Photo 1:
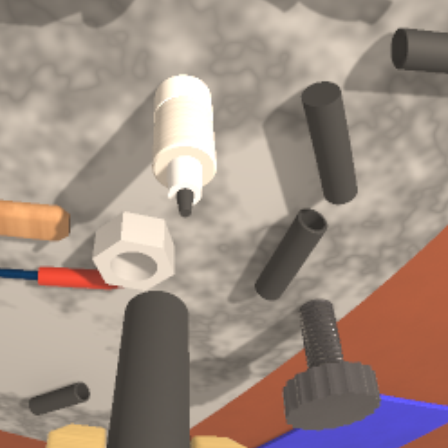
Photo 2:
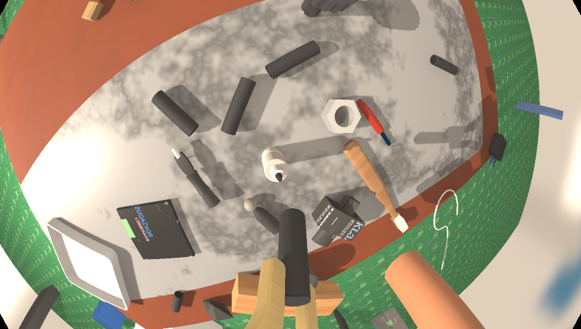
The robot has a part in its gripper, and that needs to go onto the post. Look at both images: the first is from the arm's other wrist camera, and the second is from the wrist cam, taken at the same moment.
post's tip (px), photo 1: (185, 213)
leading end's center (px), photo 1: (156, 314)
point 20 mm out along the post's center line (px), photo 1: (186, 285)
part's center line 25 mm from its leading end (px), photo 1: (150, 421)
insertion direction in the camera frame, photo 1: [0.04, -0.64, 0.77]
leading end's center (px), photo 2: (292, 217)
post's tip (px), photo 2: (280, 179)
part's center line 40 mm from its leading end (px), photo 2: (293, 298)
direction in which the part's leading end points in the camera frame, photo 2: [0.00, -0.51, 0.86]
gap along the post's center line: 2.97 cm
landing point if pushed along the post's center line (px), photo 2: (282, 190)
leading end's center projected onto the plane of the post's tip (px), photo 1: (160, 200)
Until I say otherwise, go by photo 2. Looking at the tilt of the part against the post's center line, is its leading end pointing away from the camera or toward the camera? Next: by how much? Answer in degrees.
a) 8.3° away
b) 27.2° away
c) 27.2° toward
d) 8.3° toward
d
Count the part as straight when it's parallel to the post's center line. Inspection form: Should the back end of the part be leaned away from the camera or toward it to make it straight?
The back end should be leaned 8.3° toward the camera.
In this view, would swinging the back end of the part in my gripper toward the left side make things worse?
Yes
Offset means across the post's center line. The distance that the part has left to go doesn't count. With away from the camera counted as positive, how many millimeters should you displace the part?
-6.8 mm
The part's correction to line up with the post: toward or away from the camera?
Toward
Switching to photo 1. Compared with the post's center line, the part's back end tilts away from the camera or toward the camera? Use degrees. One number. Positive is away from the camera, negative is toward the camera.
-16.2
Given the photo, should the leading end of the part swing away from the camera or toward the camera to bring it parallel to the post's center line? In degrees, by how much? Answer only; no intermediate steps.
toward, 16.2°
